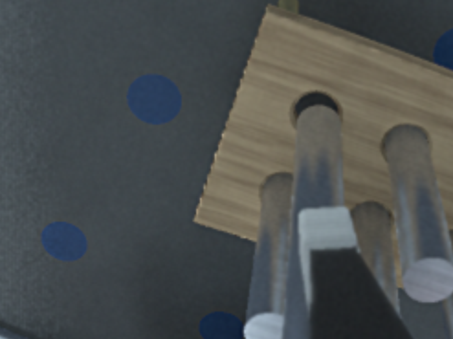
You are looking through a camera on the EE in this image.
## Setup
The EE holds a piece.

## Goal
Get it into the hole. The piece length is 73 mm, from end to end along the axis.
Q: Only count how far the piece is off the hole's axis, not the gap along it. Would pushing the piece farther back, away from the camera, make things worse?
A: Yes
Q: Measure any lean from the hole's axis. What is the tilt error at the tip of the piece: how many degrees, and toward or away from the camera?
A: 2° toward the camera
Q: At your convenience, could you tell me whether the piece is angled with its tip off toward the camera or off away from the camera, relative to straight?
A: Toward
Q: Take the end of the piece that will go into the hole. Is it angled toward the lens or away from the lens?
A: Toward the lens
